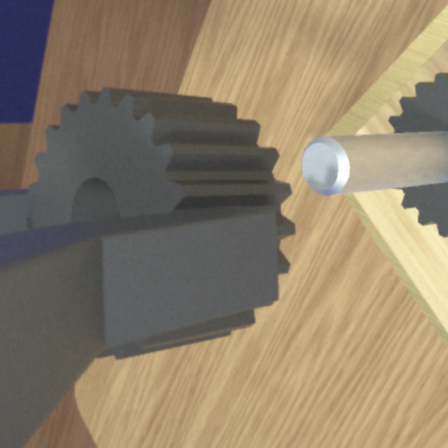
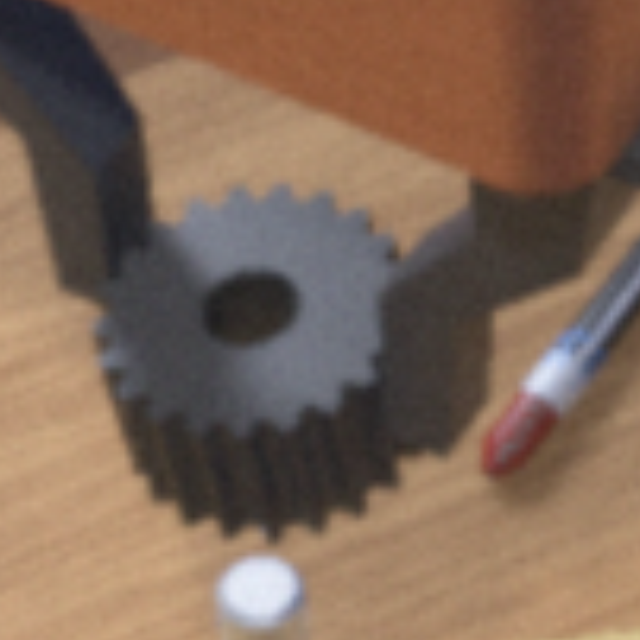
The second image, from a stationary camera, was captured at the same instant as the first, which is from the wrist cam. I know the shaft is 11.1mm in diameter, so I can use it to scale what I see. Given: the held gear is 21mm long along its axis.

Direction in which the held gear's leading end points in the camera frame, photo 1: [0.79, 0.07, 0.61]
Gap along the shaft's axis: 28 mm
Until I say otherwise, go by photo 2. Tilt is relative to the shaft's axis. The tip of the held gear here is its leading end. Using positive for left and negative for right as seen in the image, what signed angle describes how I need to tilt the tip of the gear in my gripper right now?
6.2°
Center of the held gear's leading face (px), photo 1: (198, 214)
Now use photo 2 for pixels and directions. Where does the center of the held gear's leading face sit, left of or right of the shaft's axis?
Right
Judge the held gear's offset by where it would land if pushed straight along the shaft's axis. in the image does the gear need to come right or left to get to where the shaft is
left
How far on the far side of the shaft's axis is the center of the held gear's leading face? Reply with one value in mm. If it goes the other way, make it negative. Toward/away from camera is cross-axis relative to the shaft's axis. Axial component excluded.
4
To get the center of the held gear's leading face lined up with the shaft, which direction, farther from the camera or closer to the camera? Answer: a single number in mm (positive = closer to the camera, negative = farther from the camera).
4
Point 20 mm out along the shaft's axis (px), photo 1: (240, 172)
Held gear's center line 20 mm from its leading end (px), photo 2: (252, 313)
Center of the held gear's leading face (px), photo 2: (281, 416)
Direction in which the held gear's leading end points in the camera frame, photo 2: [0.13, 0.59, 0.80]
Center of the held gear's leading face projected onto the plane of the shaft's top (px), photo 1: (315, 200)
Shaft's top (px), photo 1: (319, 166)
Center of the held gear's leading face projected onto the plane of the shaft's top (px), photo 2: (296, 555)
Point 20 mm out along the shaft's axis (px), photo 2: (249, 489)
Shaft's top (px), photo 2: (260, 587)
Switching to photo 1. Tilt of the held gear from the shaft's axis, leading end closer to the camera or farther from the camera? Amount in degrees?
Farther, 5.5°
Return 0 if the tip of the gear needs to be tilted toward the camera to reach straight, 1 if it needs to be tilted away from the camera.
0
